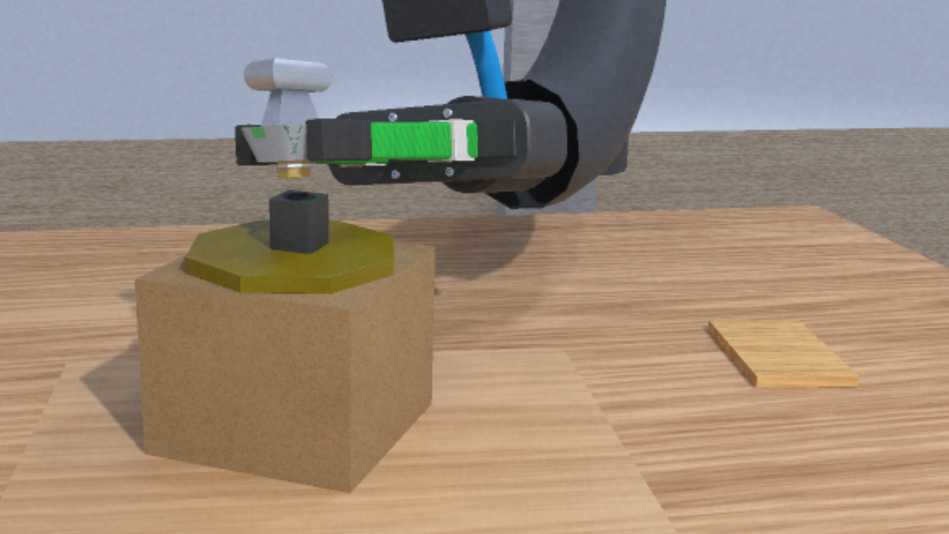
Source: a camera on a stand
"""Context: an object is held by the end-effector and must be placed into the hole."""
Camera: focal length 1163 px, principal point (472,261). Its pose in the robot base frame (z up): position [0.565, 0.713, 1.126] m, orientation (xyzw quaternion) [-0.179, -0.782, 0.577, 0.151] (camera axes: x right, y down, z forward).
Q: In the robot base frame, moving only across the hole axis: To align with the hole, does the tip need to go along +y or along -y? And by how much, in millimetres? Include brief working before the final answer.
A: Move right ≈ 2.1 mm, along [-0.95, 0.32, 0.00]
Move to the far side ≈ 4.0 mm, along [-0.32, -0.95, 0.00]
y: 2.1 × 0.32 + 4.0 × -0.95 = -3.1 mm
Final answer: -y, 3.1 mm

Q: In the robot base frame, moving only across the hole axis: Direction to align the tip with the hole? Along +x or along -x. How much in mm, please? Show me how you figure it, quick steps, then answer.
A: Move right ≈ 2.1 mm, along [-0.95, 0.32, 0.00]
Move to the far side ≈ 4.0 mm, along [-0.32, -0.95, 0.00]
x: 2.1 × -0.95 + 4.0 × -0.32 = -3.3 mm
Final answer: -x, 3.3 mm

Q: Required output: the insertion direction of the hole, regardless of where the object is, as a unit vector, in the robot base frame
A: [0.00, 0.00, -1.00]

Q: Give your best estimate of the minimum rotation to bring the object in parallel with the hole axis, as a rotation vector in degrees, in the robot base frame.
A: [-13, 2, 0]

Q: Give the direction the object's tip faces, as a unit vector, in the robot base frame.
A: [0.04, 0.23, -0.97]

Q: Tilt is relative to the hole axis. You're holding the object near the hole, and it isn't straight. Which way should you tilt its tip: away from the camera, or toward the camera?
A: away

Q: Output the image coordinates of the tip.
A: (294,178)

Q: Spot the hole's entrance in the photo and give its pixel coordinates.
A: (299,196)

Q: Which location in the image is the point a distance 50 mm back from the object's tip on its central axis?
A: (288,63)

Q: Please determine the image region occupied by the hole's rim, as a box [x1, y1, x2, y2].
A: [282, 192, 315, 200]

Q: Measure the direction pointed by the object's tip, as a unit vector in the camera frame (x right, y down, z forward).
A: [0.04, 1.00, 0.07]

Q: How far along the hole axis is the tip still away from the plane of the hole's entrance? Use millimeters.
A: 9.4 mm

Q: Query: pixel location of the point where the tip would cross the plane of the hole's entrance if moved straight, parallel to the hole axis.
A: (294,198)

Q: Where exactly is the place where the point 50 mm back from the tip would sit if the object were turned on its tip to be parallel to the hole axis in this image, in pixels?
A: (292,64)

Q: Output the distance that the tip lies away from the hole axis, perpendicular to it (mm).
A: 4.5 mm
